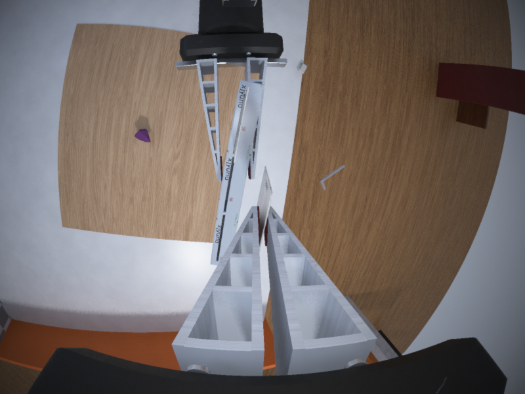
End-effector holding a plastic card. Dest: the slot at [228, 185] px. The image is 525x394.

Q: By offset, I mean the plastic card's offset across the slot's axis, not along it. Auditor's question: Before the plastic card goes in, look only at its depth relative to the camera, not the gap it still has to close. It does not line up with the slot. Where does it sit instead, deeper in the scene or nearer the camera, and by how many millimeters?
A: Deeper in the scene, 10.3 mm

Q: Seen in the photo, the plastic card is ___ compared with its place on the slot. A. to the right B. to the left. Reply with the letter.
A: A

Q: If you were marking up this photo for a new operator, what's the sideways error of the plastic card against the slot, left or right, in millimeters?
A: Right, 27.7 mm

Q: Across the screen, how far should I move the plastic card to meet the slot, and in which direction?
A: 27.7 mm to the left

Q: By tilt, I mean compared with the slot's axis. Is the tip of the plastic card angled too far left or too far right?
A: Too far right

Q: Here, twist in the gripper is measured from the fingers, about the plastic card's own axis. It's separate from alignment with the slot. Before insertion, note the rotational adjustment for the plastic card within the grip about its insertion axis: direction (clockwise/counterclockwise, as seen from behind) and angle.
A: Counterclockwise, 10°
